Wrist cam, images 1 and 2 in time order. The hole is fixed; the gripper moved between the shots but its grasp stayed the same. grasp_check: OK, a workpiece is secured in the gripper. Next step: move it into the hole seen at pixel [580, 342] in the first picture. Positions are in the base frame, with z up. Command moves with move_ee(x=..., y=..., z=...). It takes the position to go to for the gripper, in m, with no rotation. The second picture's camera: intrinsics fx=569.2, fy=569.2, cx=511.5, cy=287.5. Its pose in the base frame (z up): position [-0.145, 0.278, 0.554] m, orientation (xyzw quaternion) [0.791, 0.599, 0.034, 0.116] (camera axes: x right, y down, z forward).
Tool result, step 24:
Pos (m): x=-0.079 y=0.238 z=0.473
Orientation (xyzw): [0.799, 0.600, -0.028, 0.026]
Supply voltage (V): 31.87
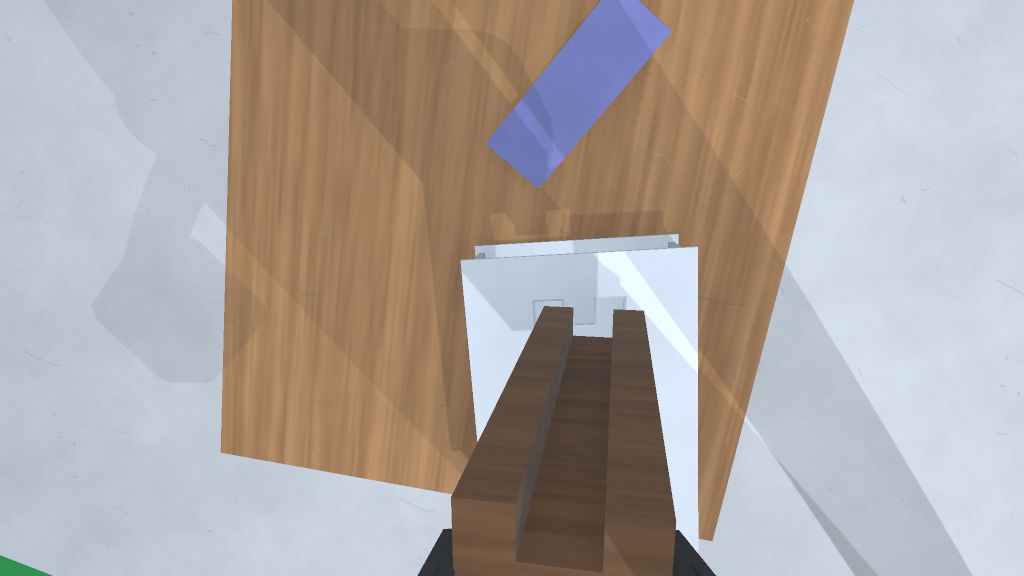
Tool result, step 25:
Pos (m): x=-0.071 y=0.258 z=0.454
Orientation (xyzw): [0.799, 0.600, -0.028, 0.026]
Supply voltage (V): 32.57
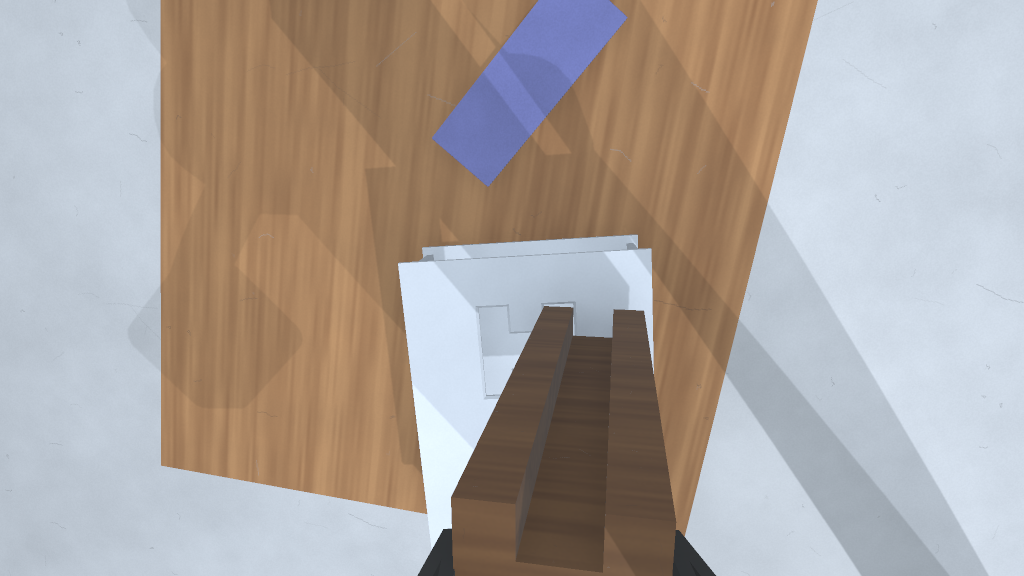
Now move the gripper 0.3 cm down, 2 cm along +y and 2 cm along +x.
move_ee(x=-0.051, y=0.278, z=0.451)
